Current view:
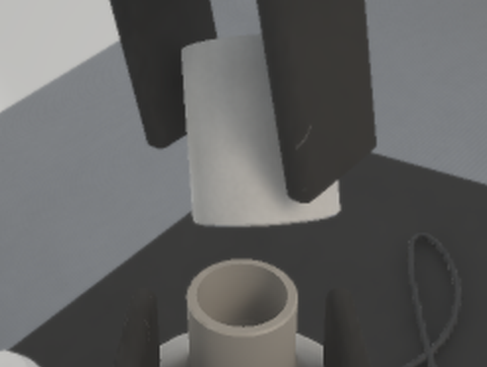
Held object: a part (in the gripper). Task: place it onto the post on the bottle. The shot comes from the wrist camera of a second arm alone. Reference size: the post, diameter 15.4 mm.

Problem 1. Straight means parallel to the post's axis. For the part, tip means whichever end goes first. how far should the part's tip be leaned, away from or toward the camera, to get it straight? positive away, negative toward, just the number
+29°
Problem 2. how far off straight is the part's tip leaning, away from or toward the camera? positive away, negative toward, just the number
-29°
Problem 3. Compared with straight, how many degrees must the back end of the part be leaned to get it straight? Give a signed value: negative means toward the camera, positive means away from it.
-29°
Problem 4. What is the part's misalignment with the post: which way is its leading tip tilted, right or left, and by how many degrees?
Right, 5 degrees
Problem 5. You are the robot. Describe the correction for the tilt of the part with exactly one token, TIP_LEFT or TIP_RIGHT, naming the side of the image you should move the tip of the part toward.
TIP_LEFT
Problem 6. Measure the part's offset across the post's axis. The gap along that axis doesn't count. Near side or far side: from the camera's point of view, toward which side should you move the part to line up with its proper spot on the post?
Near side
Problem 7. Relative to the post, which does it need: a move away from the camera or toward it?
toward
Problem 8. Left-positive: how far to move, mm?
3 mm
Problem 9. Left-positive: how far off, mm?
-3 mm
